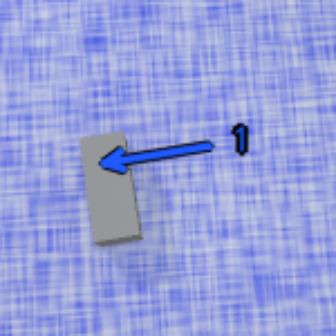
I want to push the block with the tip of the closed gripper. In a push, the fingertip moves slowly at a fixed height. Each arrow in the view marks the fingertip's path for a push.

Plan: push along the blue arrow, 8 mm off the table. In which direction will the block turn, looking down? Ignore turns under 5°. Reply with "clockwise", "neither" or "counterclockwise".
counterclockwise
